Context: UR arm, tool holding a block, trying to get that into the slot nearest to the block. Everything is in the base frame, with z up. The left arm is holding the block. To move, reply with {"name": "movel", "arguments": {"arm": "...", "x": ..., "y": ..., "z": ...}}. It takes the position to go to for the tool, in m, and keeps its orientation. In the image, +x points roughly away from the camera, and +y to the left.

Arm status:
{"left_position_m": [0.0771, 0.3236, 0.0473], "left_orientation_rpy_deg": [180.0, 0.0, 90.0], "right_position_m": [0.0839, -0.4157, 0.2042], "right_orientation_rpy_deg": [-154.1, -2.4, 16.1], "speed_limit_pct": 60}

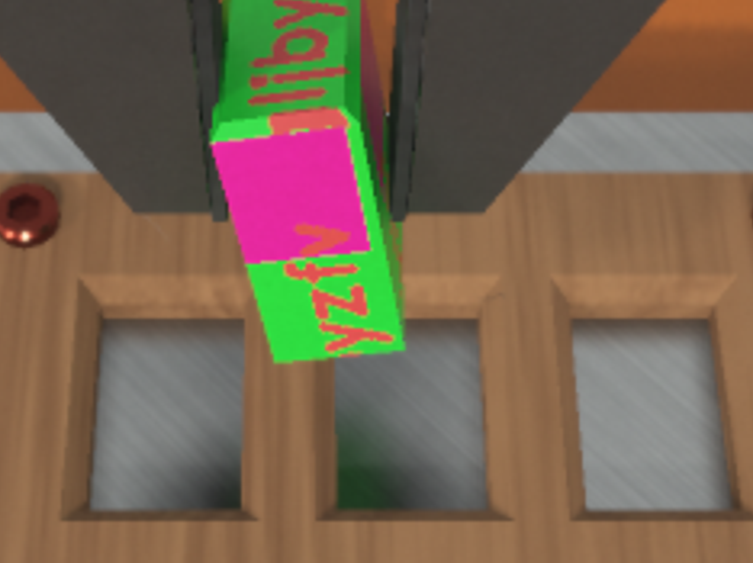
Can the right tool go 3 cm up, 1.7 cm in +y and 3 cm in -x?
{"name": "movel", "arguments": {"arm": "right", "x": 0.0539, "y": -0.3987, "z": 0.2342}}

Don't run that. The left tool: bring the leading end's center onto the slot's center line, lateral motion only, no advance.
{"name": "movel", "arguments": {"arm": "left", "x": 0.0754, "y": 0.3171, "z": 0.0473}}
